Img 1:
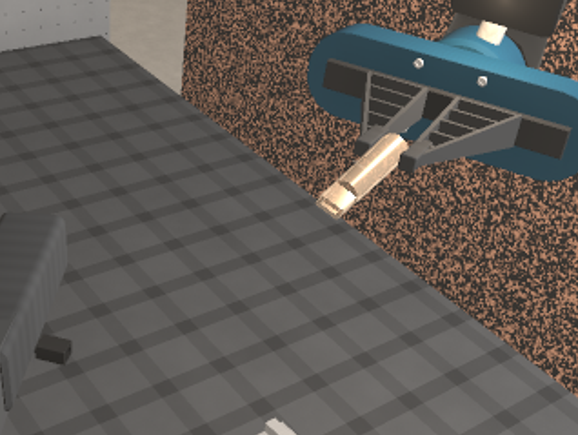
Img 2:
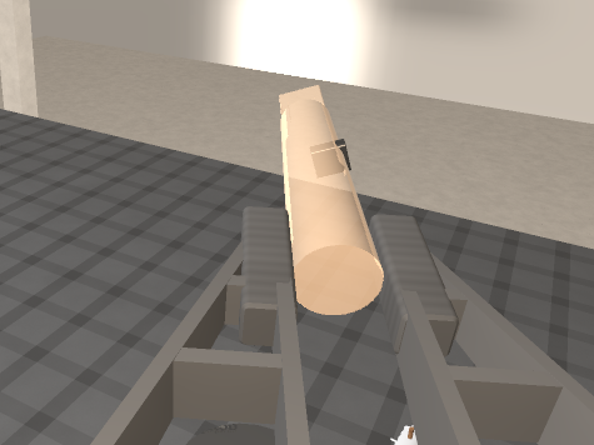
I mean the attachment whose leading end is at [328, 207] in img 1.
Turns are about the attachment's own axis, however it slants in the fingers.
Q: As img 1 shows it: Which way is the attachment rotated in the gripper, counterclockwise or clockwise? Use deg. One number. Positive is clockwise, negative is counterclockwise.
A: 19
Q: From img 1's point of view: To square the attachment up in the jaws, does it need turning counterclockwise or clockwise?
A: Counterclockwise
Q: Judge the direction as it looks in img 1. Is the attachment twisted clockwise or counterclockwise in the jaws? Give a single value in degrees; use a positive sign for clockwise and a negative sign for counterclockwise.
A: 19
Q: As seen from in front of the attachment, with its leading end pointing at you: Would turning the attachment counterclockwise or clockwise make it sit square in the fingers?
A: Counterclockwise
